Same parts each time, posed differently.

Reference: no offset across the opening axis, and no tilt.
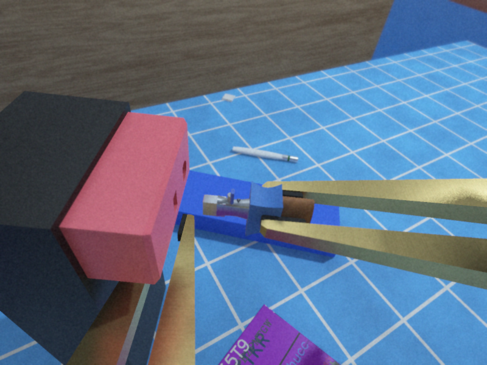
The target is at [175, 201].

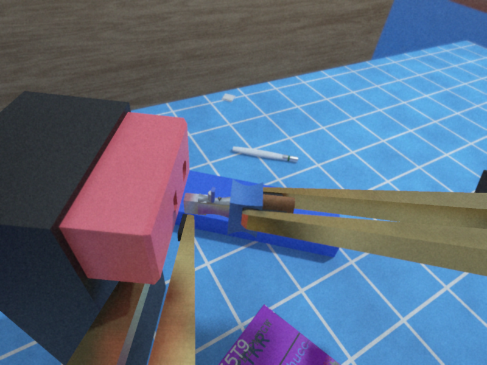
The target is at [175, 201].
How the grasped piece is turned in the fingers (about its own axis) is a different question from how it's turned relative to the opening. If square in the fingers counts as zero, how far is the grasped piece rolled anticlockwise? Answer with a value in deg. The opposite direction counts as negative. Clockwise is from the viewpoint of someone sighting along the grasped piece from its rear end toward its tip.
+24
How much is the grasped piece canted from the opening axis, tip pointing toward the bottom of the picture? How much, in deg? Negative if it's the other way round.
0
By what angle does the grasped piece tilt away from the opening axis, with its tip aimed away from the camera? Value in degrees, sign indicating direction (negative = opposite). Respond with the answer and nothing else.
0
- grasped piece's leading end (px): [184, 203]
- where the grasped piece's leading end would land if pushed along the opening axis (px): [175, 202]
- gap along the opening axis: 3 mm

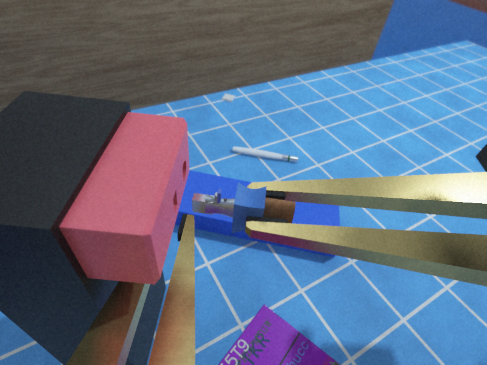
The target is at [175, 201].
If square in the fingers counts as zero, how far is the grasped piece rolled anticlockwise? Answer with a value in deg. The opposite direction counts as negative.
-3
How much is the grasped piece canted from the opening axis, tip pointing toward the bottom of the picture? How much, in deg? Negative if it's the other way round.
-2
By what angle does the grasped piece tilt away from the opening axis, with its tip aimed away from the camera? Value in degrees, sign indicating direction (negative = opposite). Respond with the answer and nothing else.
+3
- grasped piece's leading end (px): [193, 202]
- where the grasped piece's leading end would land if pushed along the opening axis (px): [179, 201]
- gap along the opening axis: 5 mm

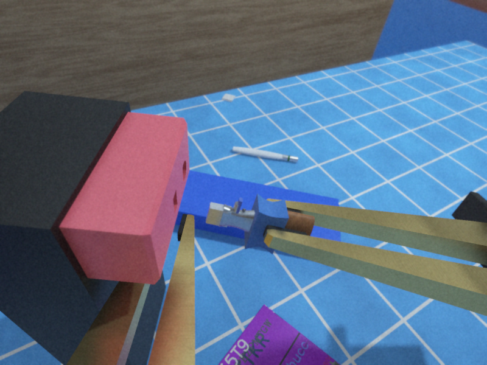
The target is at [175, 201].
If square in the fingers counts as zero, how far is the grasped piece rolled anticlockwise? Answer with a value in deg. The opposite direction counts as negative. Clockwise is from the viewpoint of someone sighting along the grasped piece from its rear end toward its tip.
0
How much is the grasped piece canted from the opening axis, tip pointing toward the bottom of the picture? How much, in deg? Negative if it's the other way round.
-6
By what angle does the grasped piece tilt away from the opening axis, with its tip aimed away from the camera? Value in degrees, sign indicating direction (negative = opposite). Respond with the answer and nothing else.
-8
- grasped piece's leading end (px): [208, 212]
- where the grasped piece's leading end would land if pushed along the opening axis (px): [175, 209]
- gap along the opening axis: 12 mm

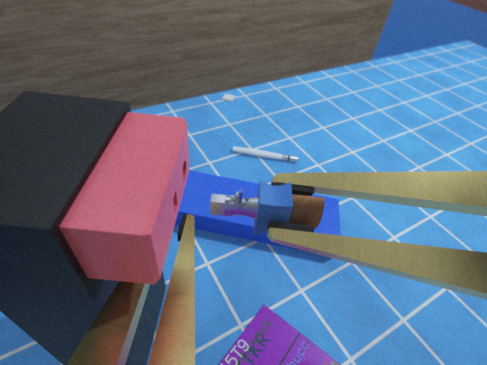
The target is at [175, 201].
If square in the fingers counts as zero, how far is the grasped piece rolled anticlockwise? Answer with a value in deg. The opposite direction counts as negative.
-22
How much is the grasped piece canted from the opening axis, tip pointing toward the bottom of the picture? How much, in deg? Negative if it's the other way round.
+1
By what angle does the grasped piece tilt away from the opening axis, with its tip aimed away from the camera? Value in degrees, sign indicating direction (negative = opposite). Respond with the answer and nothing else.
0
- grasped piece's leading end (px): [210, 204]
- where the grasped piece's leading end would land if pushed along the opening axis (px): [174, 200]
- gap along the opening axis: 13 mm

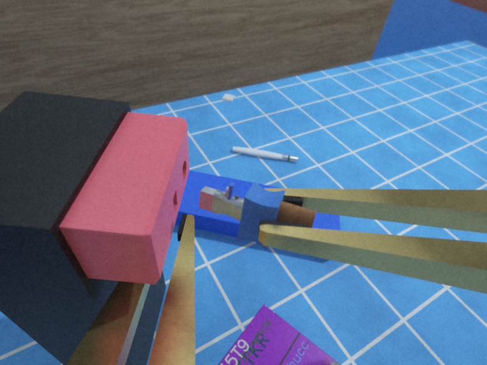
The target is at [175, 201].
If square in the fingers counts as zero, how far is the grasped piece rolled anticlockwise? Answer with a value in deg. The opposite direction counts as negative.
0
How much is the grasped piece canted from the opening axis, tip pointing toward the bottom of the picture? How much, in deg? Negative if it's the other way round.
-12
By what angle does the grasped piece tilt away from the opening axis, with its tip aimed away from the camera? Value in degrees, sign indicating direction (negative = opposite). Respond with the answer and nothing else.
+12
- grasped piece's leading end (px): [201, 196]
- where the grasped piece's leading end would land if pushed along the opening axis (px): [174, 193]
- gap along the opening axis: 10 mm
